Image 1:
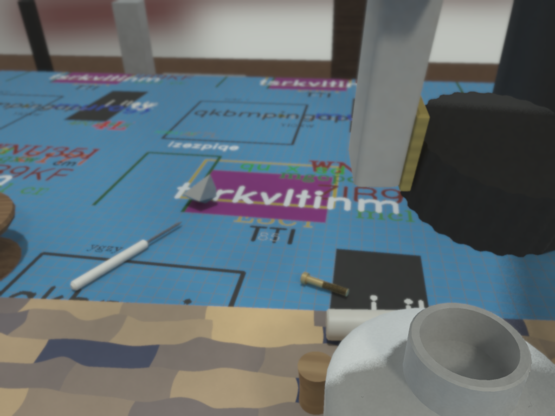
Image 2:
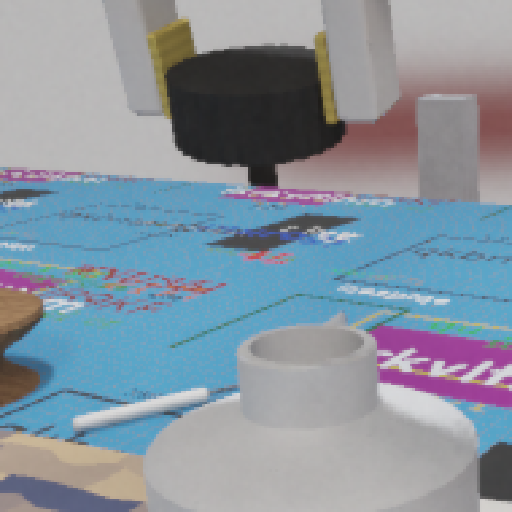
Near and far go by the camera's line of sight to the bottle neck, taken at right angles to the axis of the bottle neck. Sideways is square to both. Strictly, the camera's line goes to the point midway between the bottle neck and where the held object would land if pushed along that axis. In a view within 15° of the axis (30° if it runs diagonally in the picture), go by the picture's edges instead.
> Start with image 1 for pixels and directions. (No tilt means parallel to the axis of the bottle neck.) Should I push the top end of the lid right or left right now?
Left
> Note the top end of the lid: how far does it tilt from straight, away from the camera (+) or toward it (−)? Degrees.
-9°
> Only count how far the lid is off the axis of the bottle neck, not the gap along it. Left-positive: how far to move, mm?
-5 mm
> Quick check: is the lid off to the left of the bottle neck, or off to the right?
It's off to the left.
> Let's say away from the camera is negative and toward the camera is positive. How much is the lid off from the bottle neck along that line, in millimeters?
+4 mm
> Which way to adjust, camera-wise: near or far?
Far.
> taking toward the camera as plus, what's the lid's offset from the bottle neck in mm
+4 mm
